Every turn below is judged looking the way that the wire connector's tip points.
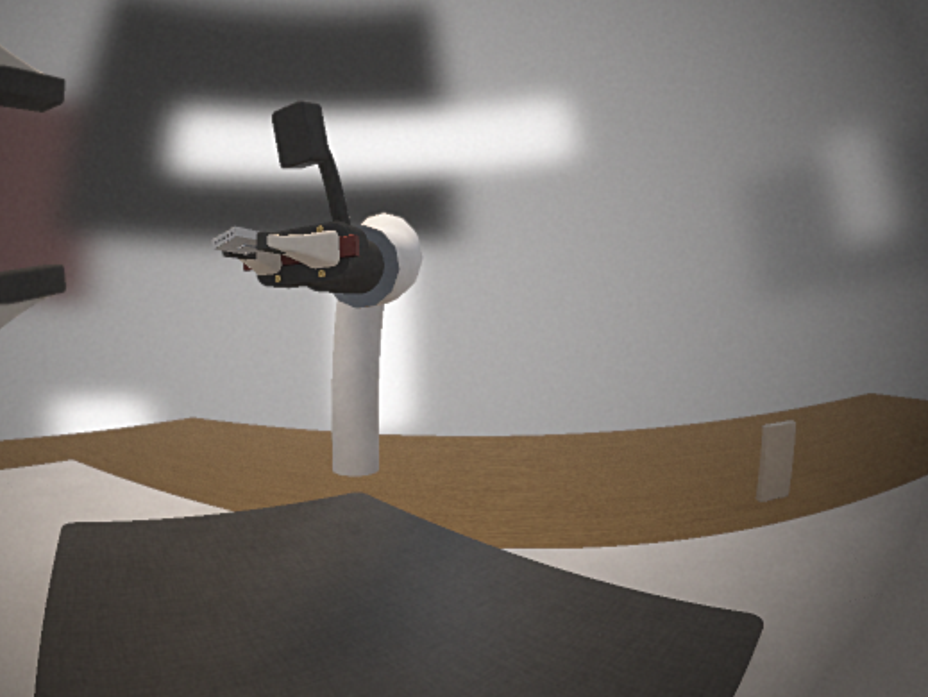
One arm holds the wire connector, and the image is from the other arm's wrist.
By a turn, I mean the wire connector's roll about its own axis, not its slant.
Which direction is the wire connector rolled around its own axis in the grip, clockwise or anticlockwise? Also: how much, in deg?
14° clockwise
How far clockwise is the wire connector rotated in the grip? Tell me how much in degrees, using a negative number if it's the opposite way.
14
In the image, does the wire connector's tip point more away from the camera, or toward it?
toward
